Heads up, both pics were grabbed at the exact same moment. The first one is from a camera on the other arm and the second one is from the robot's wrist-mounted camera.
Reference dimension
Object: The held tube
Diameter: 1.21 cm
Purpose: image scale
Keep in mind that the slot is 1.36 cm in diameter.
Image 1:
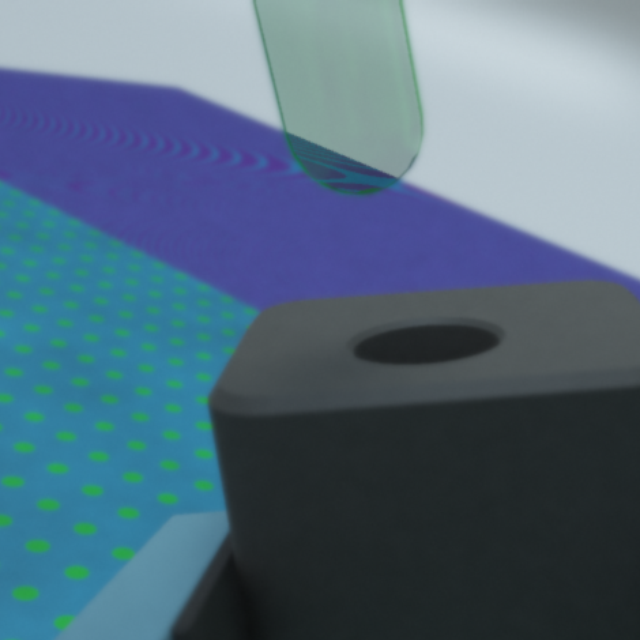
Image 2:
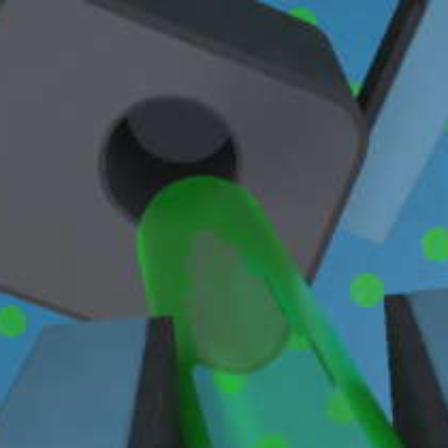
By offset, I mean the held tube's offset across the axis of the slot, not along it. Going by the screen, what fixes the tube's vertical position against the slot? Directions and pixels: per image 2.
Bring it higher
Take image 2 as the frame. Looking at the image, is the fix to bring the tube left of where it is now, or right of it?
The fix is to bring it left.
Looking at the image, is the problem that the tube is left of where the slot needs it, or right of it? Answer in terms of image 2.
It's right of it.
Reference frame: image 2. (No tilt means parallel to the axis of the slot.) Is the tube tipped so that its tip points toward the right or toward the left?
Its tip points toward the left.
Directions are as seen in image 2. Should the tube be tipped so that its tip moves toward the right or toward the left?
Its tip should move toward the right.
